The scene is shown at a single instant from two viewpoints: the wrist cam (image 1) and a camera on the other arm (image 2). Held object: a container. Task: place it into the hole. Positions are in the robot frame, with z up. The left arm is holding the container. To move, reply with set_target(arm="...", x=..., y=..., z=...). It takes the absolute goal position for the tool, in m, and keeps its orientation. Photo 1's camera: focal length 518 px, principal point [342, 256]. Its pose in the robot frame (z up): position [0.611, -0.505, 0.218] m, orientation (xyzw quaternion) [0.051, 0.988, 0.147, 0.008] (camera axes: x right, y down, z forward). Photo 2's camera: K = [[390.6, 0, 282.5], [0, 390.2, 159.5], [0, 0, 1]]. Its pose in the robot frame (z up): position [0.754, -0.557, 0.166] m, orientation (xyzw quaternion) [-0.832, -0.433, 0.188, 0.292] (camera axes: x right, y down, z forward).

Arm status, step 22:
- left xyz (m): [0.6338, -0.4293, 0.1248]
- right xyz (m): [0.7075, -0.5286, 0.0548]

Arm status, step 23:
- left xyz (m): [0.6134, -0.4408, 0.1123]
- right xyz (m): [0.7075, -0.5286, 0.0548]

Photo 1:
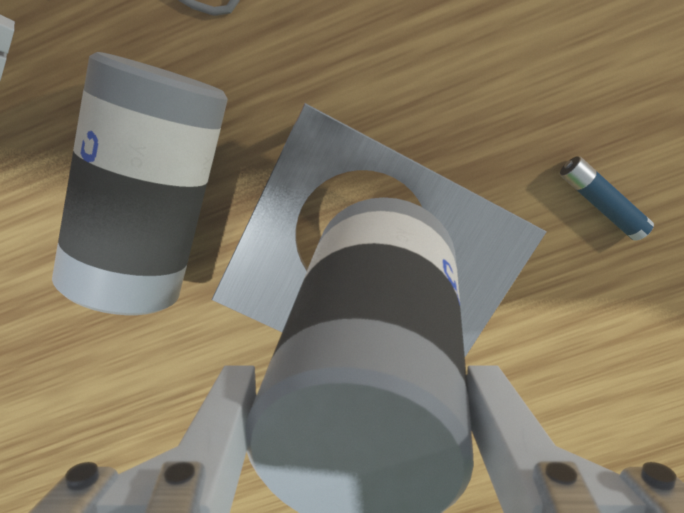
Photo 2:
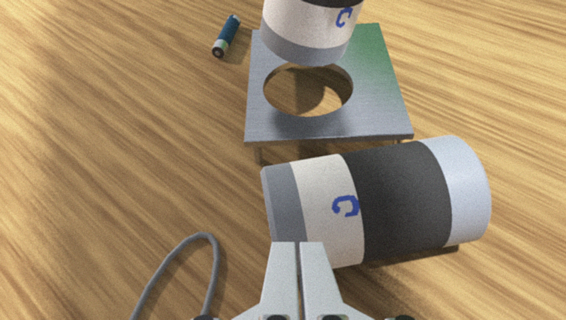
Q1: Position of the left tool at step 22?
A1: [0.6338, -0.4293, 0.1248]

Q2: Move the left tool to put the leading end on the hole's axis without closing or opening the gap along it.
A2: set_target(arm="left", x=0.6206, y=-0.4428, z=0.1123)

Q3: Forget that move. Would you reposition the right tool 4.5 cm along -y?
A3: set_target(arm="right", x=0.7075, y=-0.5736, z=0.0548)
